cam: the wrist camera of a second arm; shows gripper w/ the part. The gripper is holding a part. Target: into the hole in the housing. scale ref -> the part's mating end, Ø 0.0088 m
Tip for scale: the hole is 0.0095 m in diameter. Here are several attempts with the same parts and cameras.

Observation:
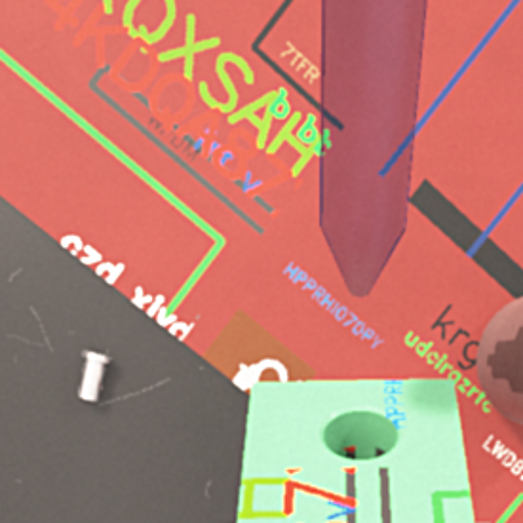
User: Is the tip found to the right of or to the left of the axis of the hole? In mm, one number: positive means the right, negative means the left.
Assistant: 0.0
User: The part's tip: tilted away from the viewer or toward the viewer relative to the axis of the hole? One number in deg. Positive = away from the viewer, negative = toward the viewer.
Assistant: +1
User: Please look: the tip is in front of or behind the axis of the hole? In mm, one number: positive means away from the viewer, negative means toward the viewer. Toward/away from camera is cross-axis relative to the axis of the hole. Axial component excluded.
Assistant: +0.2
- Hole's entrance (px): (360, 432)
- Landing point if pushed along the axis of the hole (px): (360, 430)

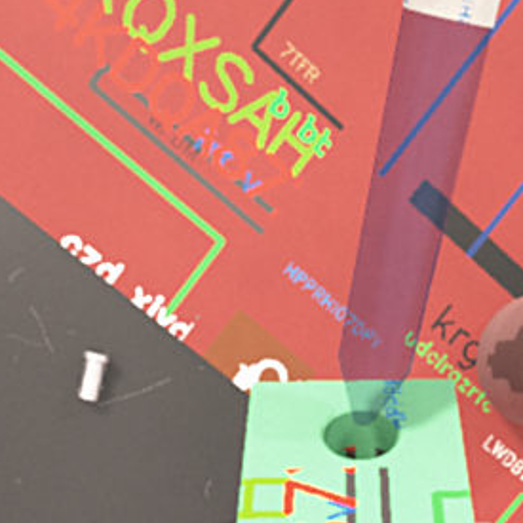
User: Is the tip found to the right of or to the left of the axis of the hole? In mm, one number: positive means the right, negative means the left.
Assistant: +0.2
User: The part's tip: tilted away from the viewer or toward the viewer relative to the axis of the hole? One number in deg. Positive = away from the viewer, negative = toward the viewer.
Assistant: -14
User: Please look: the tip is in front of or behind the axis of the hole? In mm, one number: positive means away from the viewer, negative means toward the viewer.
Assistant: +0.1
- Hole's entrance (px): (360, 432)
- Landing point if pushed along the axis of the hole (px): (362, 431)

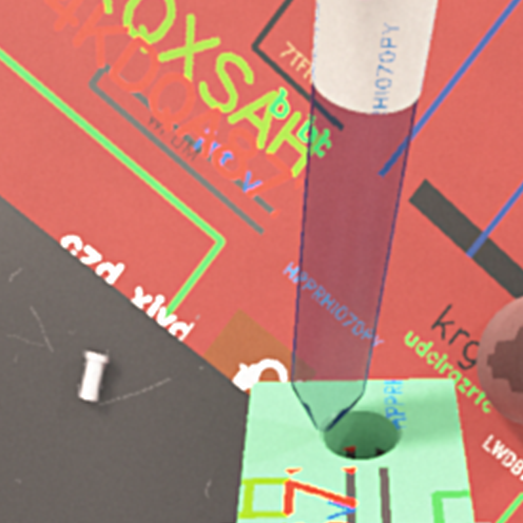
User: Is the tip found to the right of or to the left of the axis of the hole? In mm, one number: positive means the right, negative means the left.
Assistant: -4.7
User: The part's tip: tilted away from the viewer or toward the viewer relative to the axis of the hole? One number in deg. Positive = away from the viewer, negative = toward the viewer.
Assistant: +10
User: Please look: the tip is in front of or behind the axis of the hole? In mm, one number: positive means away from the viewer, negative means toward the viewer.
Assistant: -0.3
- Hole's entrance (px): (360, 432)
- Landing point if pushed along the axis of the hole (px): (323, 434)

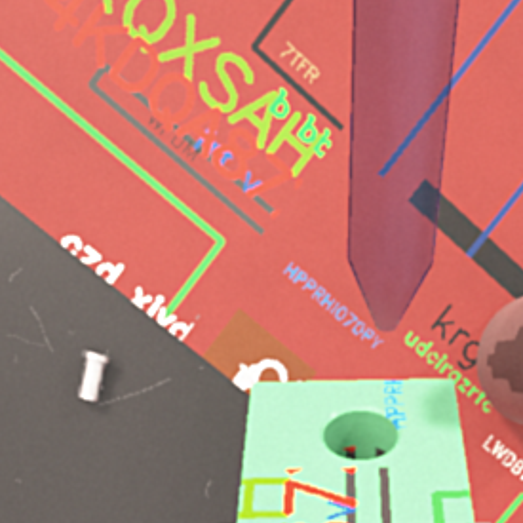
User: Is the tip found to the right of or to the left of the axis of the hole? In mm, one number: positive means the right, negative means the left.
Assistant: +2.9
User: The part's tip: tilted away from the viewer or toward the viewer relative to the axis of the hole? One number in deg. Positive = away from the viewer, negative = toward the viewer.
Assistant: -3
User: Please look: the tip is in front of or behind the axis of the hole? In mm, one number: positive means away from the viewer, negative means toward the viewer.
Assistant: -2.4
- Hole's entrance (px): (360, 432)
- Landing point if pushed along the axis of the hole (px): (384, 445)
